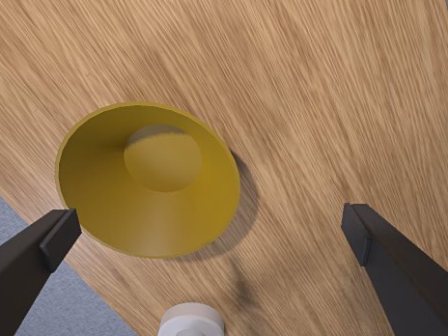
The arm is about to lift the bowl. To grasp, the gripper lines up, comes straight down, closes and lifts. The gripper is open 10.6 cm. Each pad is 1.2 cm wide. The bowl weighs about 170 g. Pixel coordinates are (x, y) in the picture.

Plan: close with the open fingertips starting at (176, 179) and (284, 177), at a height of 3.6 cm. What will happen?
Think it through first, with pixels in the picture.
Way in: clear.
The fingers overlap it by 2.3 cm from their tips.
Width at the pads: 1.6 cm
Once gripped, the pads press on it about 35° from head-on.
Weight: about 170 g
Center of mass: (158, 169), 7.3 cm horizontally from the middle of where it's gripped
That's more twist than the pads can resist.
Answer: It swings in the fingers, since they grip too far from its center of mass.
